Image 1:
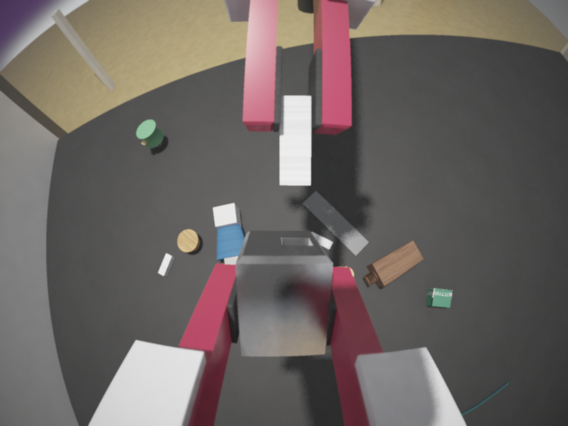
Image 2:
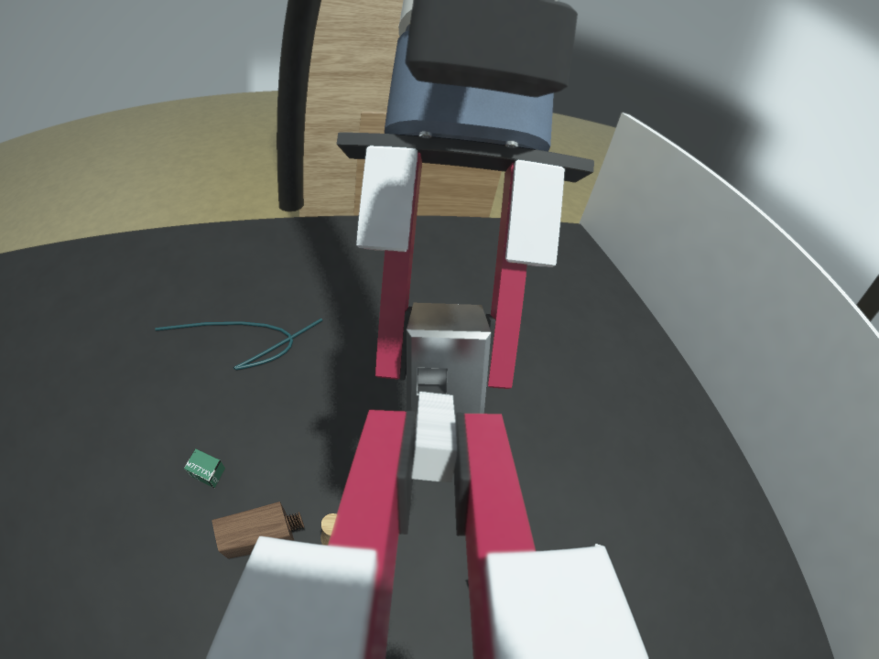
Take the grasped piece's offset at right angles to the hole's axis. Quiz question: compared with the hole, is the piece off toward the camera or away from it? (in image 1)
Toward it
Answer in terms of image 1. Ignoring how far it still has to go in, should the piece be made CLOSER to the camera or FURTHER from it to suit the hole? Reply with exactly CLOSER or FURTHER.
FURTHER
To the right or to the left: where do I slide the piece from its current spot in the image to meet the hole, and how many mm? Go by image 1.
To the right, 1.1 mm
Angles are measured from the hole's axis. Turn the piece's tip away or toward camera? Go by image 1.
toward
